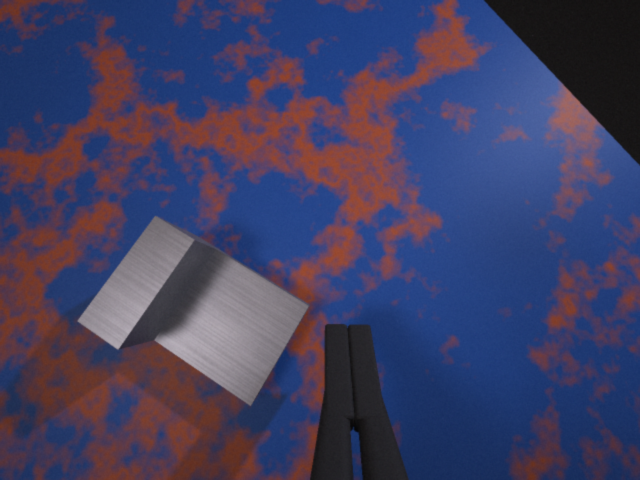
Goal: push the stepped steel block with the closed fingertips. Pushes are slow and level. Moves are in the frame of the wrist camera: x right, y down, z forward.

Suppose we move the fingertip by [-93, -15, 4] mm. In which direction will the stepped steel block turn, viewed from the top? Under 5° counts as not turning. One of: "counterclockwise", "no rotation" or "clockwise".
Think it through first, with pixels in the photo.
The push goes from [346, 331] to [131, 294].
In the photo, it goes mostly left.
The center of mass is at [202, 302]. Projected to the push's height, it's at [187, 303].
The push's line passes through the center of mass.
Pushing left, through the center of mass, slides it with almost no turn.
Answer: no rotation
